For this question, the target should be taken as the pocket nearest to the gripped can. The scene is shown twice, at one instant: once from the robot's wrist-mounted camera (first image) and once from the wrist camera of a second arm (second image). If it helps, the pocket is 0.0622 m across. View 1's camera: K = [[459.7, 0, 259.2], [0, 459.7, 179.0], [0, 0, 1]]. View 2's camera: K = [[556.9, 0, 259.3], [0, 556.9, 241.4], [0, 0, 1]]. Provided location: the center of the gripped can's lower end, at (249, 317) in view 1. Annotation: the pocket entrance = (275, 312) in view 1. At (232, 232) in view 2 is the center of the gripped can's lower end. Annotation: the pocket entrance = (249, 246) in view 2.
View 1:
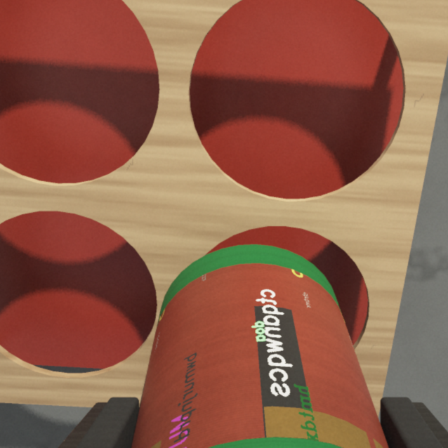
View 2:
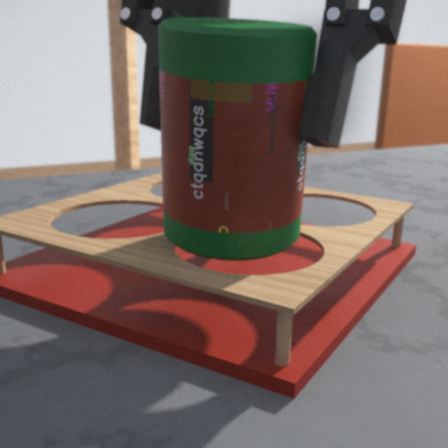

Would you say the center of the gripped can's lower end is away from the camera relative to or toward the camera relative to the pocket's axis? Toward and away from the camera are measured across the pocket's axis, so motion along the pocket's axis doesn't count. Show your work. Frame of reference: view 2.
View 2: leading end at (232, 232), pocket at (249, 246)
View 1: leading end at (249, 317), pocket at (275, 312)
Let g be the gap along the axis, d the offset away from view 2's camera, and s the offset to the right in view 2
s ≈ -7.5 mm
In view 2 it looks 5.5 mm out along the axis: 0.94 g + 0.34 d + 0.01 s = 5.5
In view 1 it looks 1.2 mm out along the axis: 0.55 g - 0.78 d - 0.3 s = 1.2
Solving: g = 4.3 mm, d = 4.4 mm
Final answer: away
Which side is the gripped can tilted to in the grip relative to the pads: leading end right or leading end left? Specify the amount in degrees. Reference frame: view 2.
left, 4 degrees
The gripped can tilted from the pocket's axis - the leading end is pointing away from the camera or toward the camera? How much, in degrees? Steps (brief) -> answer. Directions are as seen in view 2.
If it were straight, the gripped can would be seen about 72° from end-on
It's seen about 66° from end-on
Its rear end leans 72 - 66 = 6° toward the camera, so its leading end points away from the camera
Final answer: away, 6 degrees
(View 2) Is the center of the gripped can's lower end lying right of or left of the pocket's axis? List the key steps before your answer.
Leading end at (232, 232), pocket at (249, 246)
Gap along the axis ≈ 4.3 mm
Pushed straight in, it lands at (231, 241)
Its miss has a component of 17.8 px left
Scale that way ≈ 2.39 px/mm
Offset = 17.8 / 2.39 = 7.4 mm
Final answer: left
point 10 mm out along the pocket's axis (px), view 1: (277, 330)
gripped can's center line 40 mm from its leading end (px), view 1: (256, 426)
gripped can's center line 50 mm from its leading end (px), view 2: (235, 112)
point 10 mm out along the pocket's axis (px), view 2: (250, 223)
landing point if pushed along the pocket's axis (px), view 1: (249, 310)
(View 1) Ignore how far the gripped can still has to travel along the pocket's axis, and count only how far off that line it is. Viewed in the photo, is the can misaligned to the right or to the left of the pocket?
Left
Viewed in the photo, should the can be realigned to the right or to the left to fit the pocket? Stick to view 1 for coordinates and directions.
Right
